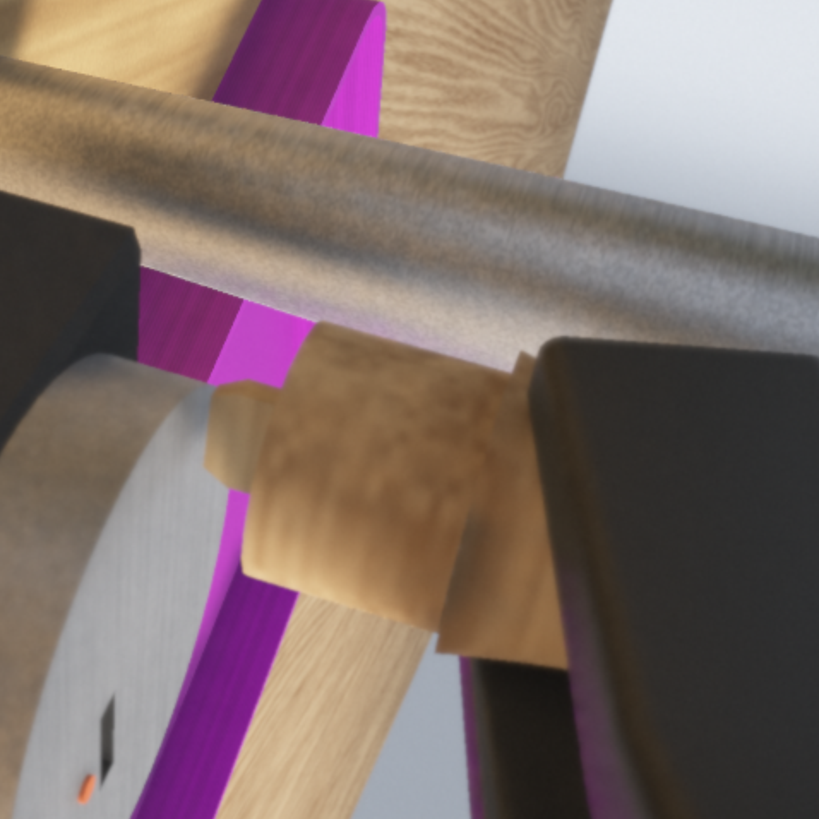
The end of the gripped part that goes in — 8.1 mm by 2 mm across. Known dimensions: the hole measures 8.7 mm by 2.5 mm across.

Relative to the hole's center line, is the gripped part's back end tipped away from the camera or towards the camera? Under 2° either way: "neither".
neither

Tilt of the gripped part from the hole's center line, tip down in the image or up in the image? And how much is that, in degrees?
0°

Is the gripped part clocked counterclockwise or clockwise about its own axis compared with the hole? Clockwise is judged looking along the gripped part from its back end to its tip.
Clockwise

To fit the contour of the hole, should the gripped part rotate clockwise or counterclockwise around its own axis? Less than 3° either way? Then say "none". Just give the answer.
Counterclockwise
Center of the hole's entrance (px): (107, 741)
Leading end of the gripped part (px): (210, 426)
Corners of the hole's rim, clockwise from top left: (115, 690), (113, 762), (99, 790), (100, 718)
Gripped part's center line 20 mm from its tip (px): (490, 508)
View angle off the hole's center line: 78°
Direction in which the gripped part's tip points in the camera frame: [-0.95, -0.28, 0.16]
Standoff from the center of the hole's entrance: 0.9 mm
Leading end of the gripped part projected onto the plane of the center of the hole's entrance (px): (198, 422)
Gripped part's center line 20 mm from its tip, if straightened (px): (490, 509)
